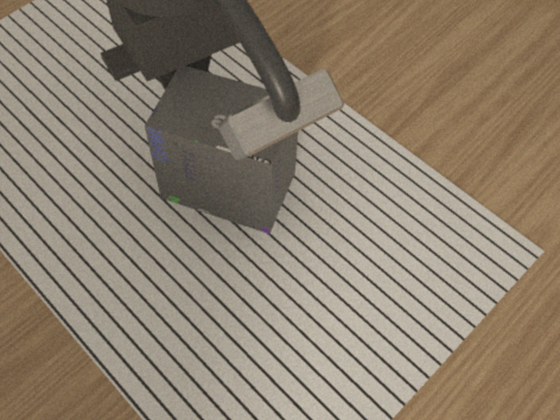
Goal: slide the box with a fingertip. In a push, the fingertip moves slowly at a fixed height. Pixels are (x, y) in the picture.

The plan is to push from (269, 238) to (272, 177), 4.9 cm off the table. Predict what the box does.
It slides, and turns counterclockwise by about 15° (seen from above).
